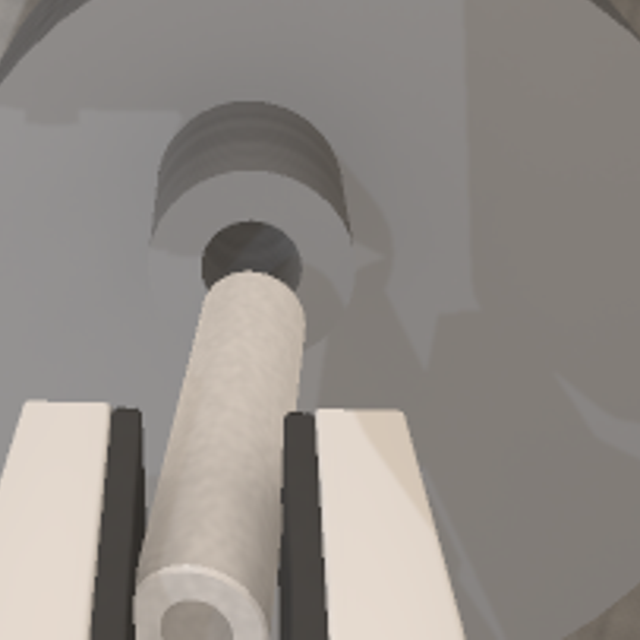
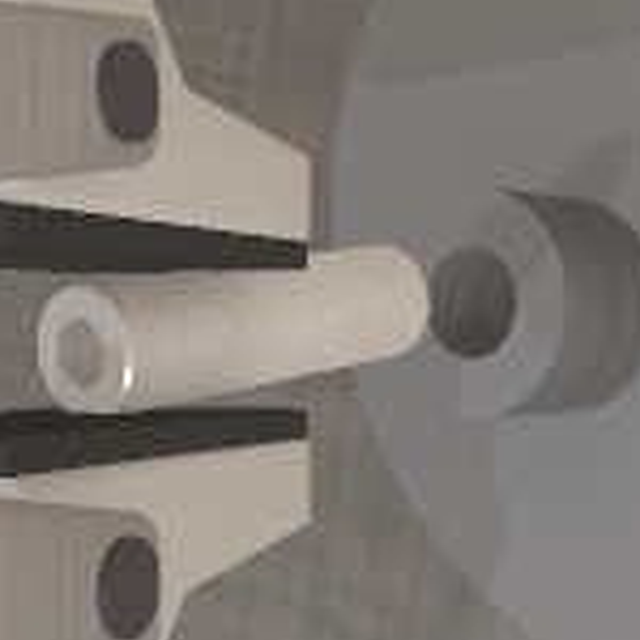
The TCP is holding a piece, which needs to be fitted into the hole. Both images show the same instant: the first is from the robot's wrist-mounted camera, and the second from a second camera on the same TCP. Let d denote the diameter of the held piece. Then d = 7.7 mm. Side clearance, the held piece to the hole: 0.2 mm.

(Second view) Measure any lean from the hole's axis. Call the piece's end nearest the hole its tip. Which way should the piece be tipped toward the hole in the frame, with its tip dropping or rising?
dropping
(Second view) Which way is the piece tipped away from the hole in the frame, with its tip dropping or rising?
rising
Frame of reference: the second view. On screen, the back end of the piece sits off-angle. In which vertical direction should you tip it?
Up
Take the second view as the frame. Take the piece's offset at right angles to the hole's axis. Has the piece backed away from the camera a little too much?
Yes
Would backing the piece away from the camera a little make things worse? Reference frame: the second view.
Yes
